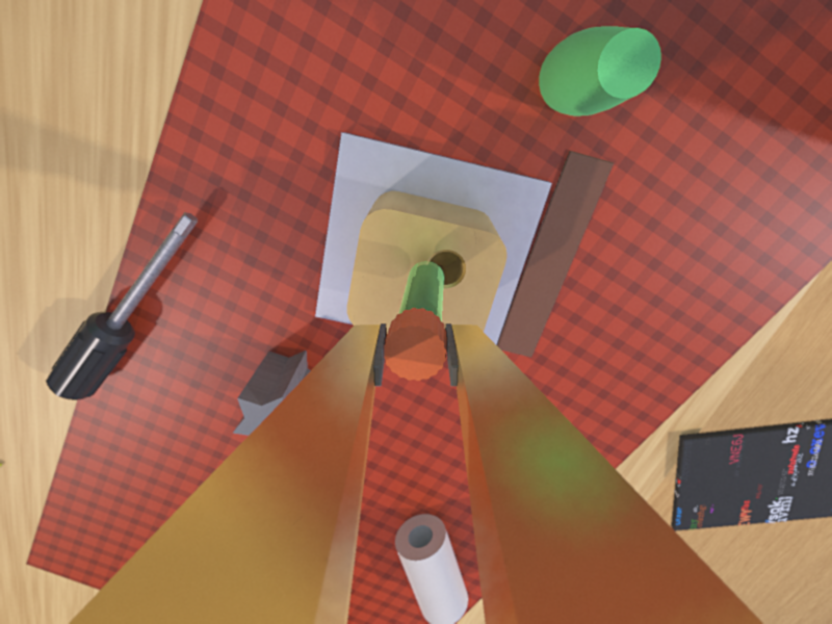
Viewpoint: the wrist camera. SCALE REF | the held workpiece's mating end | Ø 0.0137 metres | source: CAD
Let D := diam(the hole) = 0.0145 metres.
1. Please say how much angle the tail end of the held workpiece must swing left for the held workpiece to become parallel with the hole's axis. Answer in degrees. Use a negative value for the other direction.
-3

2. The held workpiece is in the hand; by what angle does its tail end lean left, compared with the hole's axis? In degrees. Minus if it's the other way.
+3

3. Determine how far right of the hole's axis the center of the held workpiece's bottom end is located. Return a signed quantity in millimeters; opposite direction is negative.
-7.8

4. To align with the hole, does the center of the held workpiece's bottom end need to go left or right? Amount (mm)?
Right, 7.8 mm

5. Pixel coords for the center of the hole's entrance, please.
[445, 269]

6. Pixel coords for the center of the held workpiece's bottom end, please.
[426, 277]

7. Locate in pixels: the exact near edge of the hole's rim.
[445, 252]

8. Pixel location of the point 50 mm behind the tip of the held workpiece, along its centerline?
[417, 336]

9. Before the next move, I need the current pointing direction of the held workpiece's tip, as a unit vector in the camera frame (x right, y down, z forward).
[0.07, -0.42, 0.91]

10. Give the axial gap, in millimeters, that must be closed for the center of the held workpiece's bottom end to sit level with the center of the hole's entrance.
9.3 mm

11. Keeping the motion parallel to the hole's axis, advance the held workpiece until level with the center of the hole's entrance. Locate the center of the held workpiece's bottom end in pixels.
[426, 269]
